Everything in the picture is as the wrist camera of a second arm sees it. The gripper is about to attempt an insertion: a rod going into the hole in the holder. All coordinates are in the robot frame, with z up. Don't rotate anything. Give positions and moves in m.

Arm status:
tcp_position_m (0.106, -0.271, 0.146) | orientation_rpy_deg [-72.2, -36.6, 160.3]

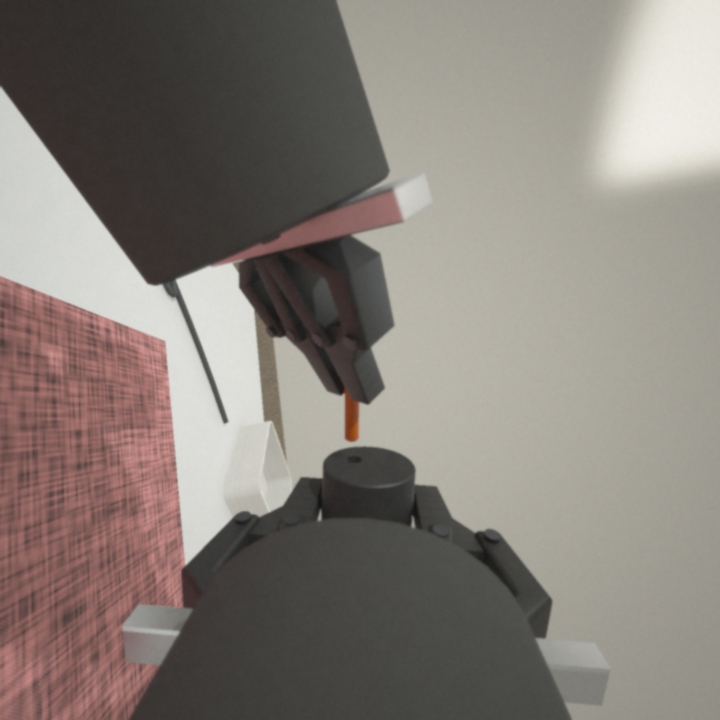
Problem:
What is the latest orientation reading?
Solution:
[-72.2, -36.6, 160.3]
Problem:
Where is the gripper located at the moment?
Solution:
(0.106, -0.271, 0.146)
